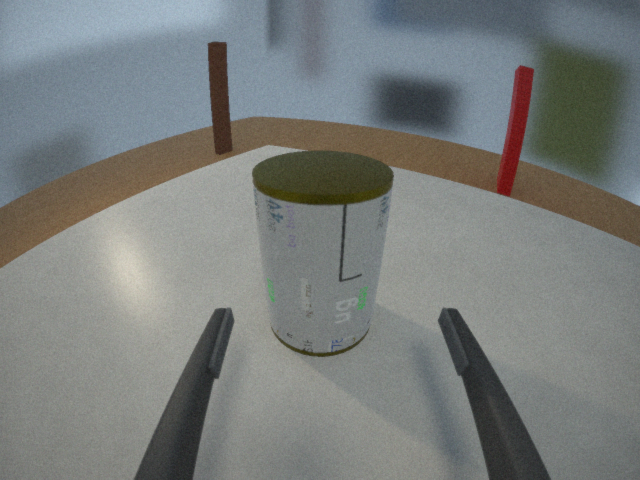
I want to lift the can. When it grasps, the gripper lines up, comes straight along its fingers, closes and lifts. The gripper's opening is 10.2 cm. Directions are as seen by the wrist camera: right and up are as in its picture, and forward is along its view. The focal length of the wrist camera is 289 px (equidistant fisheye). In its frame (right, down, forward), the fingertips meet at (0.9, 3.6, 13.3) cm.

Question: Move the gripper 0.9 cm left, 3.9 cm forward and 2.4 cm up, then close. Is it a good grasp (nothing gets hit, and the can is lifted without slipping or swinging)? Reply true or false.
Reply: true

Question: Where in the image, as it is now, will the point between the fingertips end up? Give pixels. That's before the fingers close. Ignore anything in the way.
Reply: (319, 260)

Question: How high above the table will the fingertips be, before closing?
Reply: 5.5 cm
